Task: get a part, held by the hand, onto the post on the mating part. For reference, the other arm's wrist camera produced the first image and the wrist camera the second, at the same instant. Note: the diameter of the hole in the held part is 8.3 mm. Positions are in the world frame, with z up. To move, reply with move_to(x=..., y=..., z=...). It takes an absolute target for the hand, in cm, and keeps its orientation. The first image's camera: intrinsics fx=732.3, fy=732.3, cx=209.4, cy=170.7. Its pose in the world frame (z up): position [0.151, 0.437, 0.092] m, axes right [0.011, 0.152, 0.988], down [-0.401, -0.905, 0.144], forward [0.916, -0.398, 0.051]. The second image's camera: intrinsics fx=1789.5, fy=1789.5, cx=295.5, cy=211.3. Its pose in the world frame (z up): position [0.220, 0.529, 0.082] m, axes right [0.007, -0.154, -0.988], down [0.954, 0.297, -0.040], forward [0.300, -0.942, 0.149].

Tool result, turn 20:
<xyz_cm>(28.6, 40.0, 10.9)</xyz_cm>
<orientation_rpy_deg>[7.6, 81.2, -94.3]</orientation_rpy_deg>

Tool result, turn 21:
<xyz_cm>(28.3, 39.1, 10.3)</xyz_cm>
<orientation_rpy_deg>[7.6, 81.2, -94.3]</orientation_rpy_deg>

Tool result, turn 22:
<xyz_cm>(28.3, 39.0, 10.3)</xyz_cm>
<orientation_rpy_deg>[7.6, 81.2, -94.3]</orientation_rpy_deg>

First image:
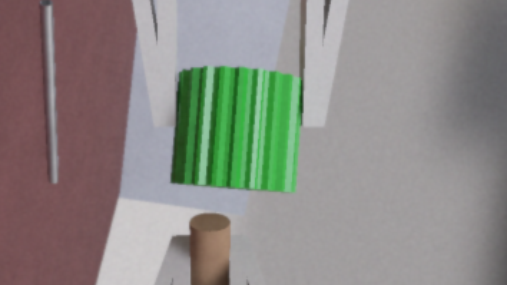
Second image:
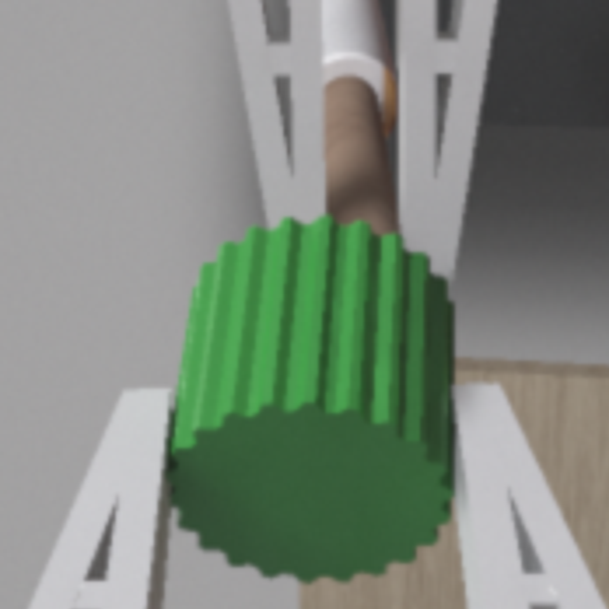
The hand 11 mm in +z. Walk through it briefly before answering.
Now at (28.3, 39.0, 10.3)
Move by (0.0, 0.0, 1.1)
x: 28.3 + 0.0 = 28.3
y: 39.0 + 0.0 = 39.0
z: 10.3 + 1.1 = 11.4
So: move_to(x=28.3, y=39.0, z=11.4)

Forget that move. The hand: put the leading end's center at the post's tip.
move_to(x=28.3, y=38.2, z=10.0)

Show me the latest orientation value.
[7.6, 81.2, -94.3]
